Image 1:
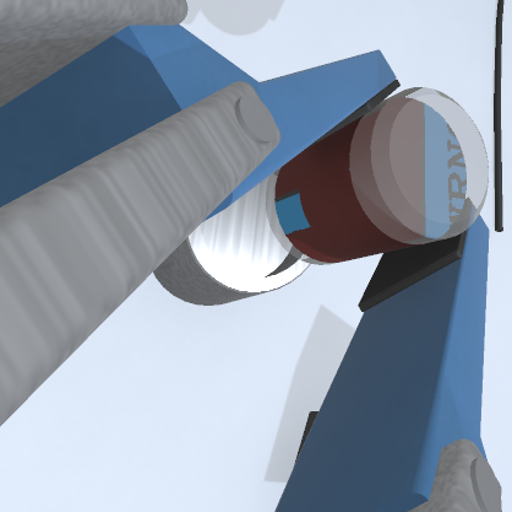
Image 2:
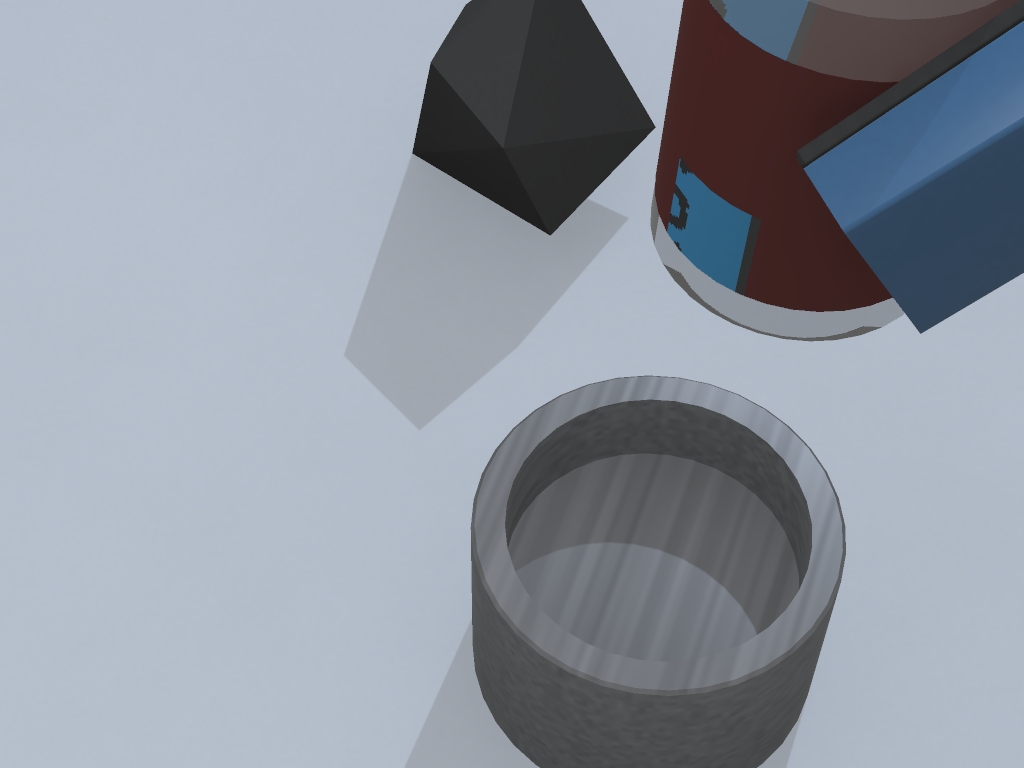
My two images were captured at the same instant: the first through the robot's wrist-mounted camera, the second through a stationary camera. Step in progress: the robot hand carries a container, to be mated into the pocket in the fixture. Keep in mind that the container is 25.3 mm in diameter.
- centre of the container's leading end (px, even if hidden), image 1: (320, 201)
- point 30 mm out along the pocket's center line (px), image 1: (324, 185)
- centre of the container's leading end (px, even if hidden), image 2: (790, 244)
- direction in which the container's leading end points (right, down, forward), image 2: [-0.05, 0.61, 0.79]
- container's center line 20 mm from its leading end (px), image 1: (375, 180)
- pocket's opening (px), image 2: (658, 524)
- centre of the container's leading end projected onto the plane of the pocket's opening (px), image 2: (741, 492)
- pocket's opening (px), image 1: (262, 212)
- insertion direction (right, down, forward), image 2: [-0.01, 0.59, 0.81]
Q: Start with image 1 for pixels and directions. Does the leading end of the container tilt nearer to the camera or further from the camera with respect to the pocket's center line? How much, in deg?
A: 3 degrees further
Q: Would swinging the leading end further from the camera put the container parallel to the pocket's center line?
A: no
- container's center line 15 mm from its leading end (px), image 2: (820, 122)
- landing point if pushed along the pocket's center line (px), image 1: (232, 237)
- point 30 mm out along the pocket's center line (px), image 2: (681, 350)
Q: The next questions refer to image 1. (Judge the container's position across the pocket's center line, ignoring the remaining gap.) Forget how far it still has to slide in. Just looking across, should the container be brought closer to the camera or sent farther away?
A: farther away
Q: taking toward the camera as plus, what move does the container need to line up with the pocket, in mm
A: -9.4 mm
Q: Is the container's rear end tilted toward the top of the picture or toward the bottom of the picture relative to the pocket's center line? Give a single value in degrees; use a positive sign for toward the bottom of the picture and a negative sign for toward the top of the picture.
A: +1
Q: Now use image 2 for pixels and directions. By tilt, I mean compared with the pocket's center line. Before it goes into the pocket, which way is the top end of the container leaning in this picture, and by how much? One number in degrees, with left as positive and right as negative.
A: -2°
